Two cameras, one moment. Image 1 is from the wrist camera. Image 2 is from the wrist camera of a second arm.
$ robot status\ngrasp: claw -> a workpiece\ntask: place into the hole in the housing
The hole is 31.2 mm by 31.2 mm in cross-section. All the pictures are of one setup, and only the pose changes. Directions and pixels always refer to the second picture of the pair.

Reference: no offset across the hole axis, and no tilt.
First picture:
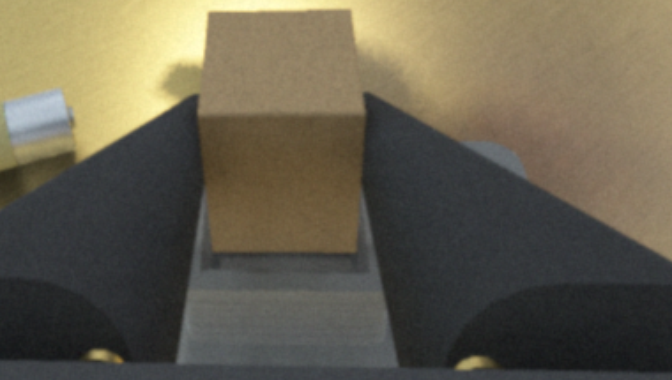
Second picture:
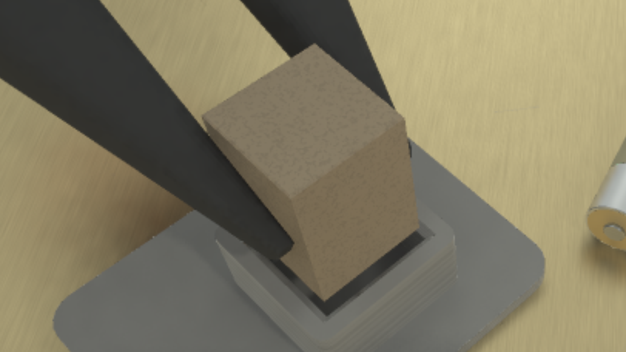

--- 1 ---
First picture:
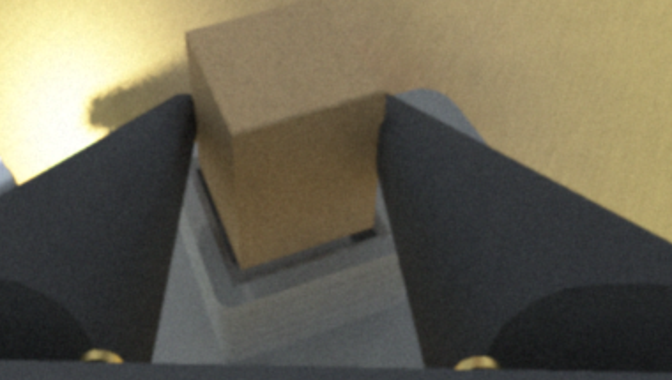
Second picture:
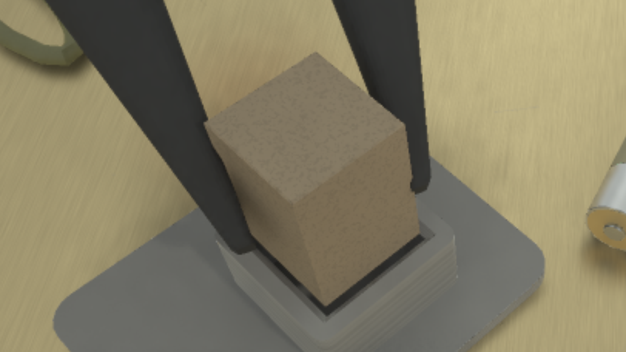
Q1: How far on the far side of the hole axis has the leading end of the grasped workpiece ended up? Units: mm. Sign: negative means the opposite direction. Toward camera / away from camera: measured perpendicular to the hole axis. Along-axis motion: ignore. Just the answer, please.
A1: 0.0
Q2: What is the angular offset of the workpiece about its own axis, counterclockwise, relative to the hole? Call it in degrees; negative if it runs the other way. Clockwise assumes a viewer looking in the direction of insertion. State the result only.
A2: 0
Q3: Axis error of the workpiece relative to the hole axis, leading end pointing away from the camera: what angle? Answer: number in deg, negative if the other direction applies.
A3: 0
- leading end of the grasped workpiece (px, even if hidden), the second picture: (334, 233)
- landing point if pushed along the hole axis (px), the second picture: (335, 234)

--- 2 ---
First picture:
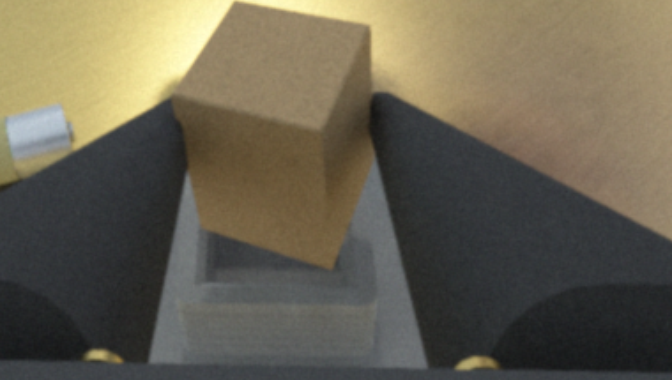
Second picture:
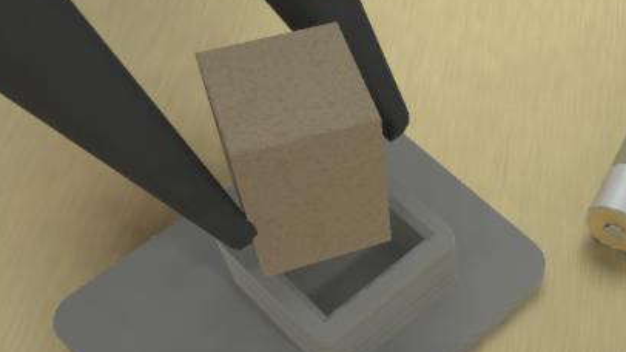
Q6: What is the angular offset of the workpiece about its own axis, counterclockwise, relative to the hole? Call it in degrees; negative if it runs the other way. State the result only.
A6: -22
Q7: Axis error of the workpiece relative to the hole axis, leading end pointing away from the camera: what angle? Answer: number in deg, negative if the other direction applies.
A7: -2
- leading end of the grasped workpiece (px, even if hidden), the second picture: (310, 211)
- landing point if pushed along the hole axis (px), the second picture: (318, 237)
